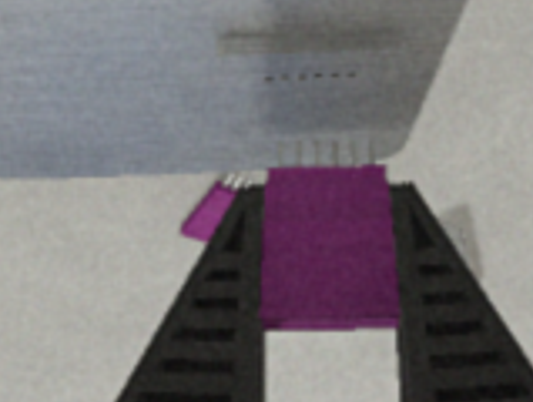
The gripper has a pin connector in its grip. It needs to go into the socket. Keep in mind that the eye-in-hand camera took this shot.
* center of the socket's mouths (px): (310, 77)
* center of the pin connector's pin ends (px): (325, 142)
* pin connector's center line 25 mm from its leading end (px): (329, 295)
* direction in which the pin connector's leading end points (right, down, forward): [-0.03, -0.68, 0.73]
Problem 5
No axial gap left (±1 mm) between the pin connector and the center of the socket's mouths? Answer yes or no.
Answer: no
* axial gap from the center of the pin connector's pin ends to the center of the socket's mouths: 11.8 mm
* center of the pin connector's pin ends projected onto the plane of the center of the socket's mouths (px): (318, 69)
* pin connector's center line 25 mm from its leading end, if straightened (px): (344, 316)
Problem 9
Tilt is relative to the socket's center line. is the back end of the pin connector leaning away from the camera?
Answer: no
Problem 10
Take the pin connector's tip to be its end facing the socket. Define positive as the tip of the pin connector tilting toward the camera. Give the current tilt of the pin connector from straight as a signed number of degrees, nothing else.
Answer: -18
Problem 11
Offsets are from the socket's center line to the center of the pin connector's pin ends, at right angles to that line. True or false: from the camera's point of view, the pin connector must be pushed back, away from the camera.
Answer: True
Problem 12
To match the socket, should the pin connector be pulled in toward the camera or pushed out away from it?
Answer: Pushed out
